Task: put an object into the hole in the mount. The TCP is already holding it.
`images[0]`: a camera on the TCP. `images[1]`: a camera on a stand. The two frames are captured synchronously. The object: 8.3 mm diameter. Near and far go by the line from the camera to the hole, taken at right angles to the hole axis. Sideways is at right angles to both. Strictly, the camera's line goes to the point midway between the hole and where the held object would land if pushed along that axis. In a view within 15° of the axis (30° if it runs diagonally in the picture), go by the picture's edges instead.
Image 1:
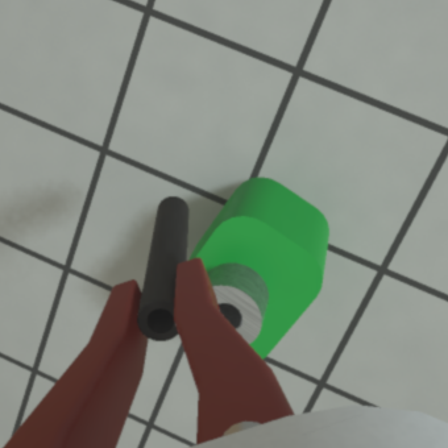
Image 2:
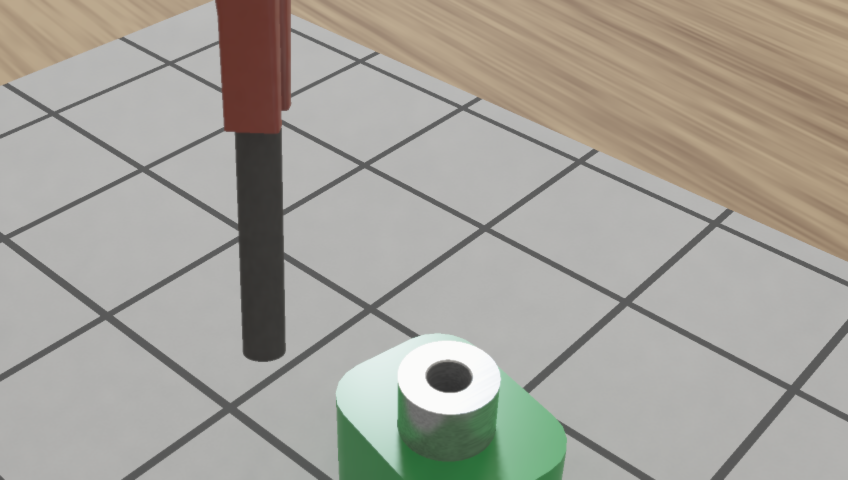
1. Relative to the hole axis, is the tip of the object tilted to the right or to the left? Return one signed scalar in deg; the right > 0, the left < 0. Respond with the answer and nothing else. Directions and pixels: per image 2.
-2
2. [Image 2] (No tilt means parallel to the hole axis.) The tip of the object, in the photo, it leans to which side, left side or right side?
left
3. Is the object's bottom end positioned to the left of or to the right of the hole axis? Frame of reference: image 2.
left
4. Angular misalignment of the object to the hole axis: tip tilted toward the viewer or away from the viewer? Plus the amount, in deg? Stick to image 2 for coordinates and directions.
toward, 14°
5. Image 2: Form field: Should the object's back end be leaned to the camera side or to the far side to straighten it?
The back end should be leaned 14° to the camera side.
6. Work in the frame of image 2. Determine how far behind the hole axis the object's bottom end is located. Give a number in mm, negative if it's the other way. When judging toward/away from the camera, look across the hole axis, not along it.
2.3
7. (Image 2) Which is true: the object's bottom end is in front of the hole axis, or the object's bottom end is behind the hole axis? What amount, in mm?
behind, 2.3 mm
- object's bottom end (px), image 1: (173, 211)
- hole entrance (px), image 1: (225, 317)
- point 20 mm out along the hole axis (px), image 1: (210, 359)
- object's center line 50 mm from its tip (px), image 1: (163, 297)
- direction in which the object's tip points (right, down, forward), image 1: [0.00, -0.25, 0.97]
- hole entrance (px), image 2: (449, 376)
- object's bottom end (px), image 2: (264, 351)
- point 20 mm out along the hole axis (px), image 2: (453, 299)
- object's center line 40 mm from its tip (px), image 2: (258, 157)
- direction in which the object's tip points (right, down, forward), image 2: [-0.03, 0.92, 0.40]
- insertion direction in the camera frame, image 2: [-0.02, 0.79, 0.61]
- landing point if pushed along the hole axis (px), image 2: (266, 372)
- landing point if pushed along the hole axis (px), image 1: (179, 202)
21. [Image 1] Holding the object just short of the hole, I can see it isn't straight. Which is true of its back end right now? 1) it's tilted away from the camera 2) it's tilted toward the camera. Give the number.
2
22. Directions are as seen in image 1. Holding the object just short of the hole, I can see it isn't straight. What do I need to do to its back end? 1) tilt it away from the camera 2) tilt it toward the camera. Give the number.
1
